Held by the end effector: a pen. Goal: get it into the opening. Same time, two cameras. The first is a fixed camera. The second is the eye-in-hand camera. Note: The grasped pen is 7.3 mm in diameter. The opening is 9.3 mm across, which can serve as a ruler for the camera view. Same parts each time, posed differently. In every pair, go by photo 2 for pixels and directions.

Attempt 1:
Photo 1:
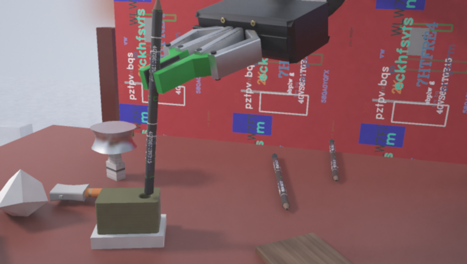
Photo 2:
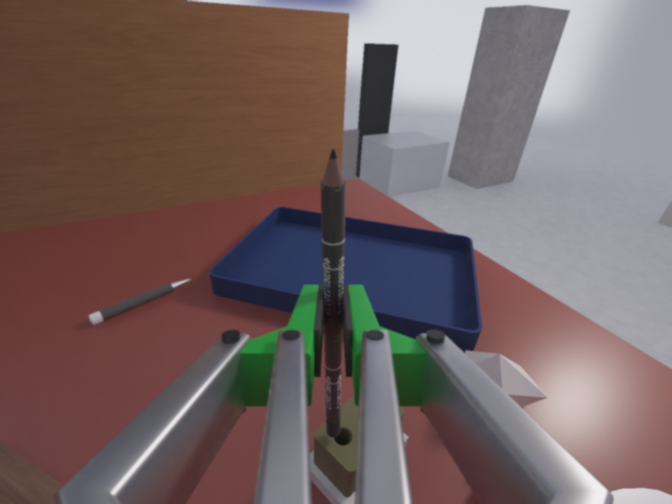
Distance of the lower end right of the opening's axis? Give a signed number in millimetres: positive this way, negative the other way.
-5
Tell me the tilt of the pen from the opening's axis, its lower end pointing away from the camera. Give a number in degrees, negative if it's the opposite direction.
4
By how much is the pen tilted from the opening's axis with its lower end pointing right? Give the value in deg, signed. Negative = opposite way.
2
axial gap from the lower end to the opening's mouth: 4 mm

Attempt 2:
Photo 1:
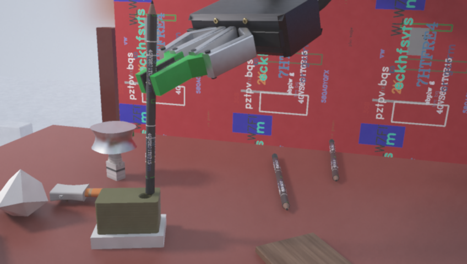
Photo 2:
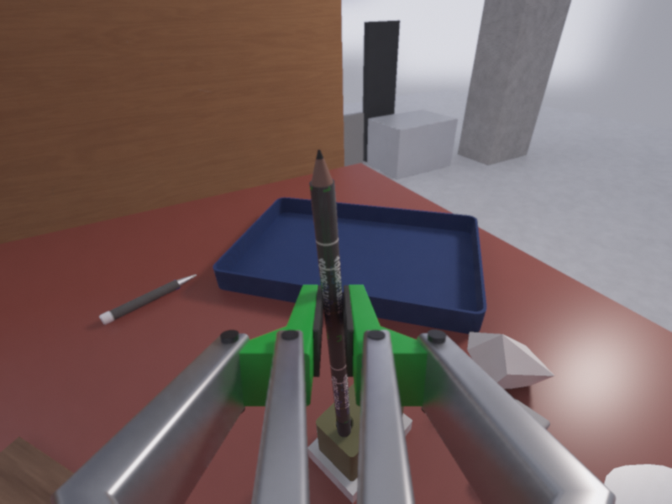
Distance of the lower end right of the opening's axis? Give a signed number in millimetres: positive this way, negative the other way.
0
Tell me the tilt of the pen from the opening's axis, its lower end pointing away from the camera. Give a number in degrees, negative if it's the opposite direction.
1
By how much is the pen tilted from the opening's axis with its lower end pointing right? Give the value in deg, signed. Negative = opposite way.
2
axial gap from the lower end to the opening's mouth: 0 mm

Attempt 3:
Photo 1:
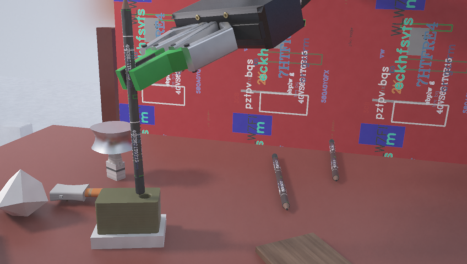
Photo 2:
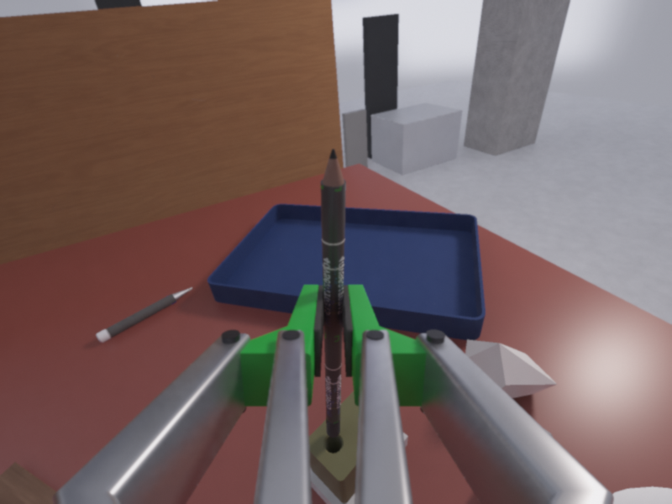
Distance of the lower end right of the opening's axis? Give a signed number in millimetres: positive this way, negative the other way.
1
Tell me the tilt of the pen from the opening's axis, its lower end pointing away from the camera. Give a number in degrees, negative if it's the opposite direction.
2
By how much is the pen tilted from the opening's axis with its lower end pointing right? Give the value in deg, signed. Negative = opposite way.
-5
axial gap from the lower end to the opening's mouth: 3 mm

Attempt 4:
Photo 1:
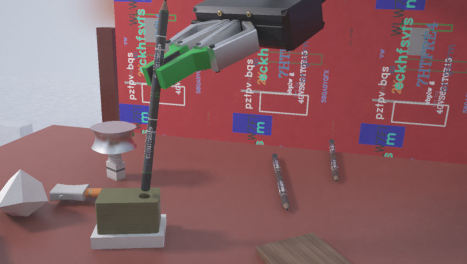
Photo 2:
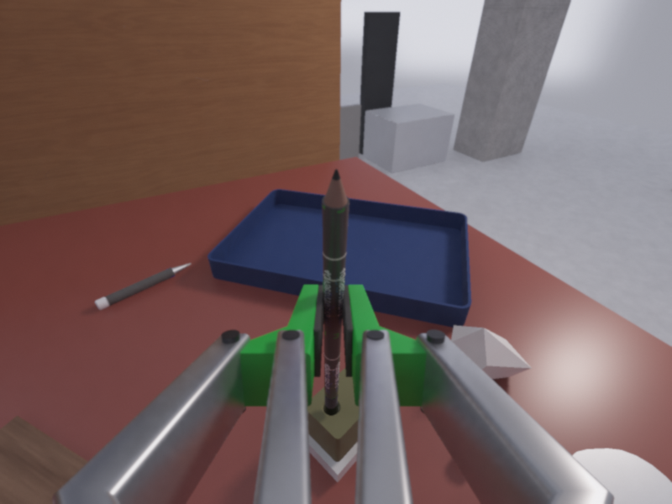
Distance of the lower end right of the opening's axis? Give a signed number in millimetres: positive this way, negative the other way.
0
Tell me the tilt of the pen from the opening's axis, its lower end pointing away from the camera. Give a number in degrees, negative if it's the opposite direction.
10
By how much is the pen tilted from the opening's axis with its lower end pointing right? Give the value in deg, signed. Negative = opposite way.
-1
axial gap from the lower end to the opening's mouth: 5 mm

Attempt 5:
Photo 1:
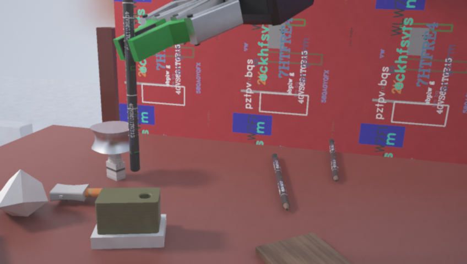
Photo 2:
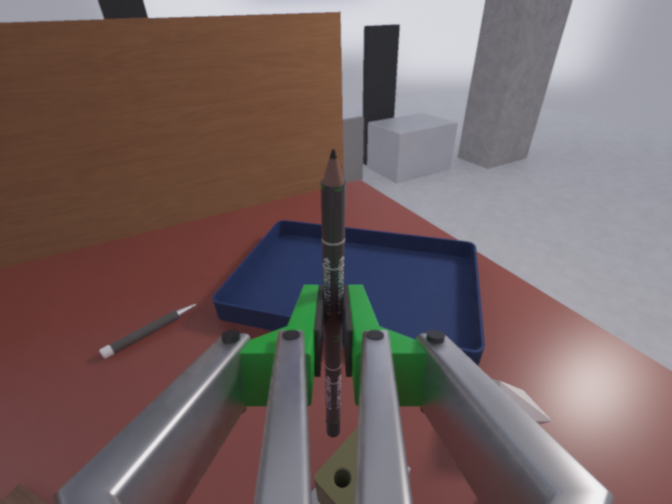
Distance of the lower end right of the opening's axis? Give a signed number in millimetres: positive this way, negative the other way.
-3
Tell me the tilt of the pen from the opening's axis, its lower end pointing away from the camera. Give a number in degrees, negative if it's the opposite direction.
1
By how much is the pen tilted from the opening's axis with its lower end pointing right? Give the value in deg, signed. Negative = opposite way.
-2
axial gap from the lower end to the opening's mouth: 26 mm

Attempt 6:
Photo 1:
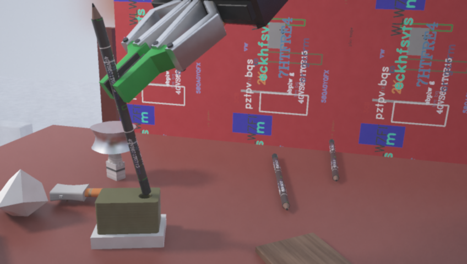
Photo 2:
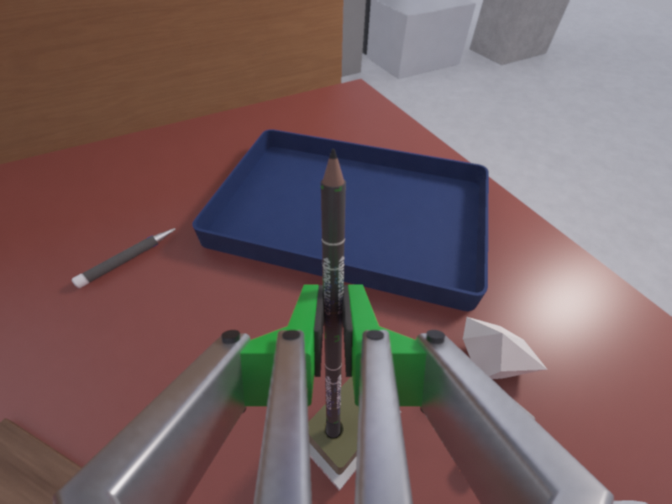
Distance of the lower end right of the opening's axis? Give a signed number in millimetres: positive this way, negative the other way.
0
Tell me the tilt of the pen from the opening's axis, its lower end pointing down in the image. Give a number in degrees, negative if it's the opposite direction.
15
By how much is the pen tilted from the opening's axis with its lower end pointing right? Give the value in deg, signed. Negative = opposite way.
0
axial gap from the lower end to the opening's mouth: 2 mm
